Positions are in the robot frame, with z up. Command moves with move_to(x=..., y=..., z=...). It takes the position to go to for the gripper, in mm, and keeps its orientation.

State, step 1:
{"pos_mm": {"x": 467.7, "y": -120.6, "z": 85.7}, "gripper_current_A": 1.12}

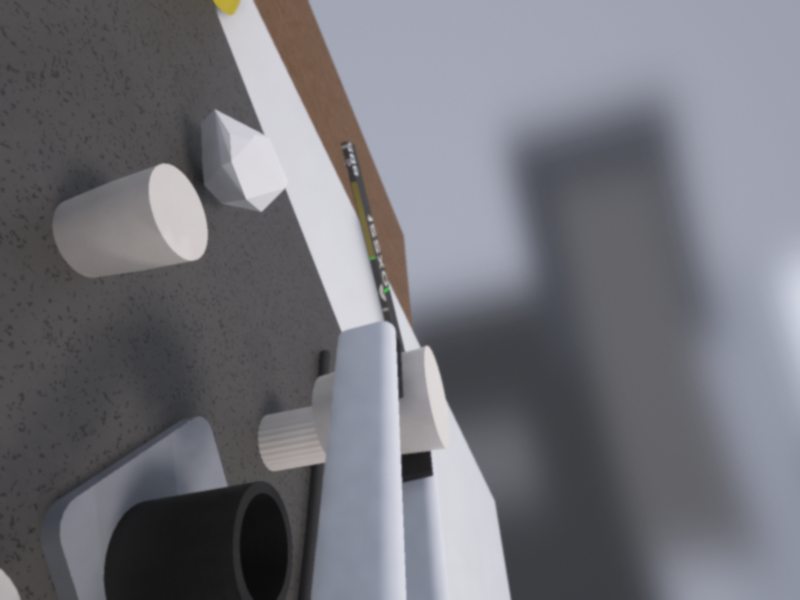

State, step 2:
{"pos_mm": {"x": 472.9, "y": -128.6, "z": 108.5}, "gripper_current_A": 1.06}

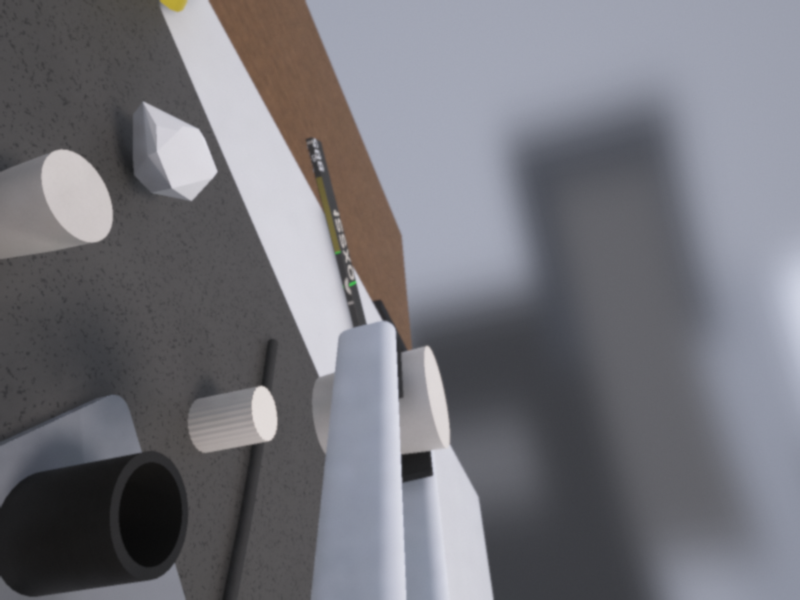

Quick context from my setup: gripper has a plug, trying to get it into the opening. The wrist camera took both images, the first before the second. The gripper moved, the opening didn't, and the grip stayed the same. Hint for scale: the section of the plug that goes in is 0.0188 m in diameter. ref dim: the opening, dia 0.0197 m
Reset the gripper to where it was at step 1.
move_to(x=467.7, y=-120.6, z=85.7)
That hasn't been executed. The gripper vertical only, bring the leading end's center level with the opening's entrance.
move_to(x=472.9, y=-128.6, z=72.1)
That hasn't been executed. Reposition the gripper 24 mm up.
move_to(x=472.9, y=-128.6, z=132.5)
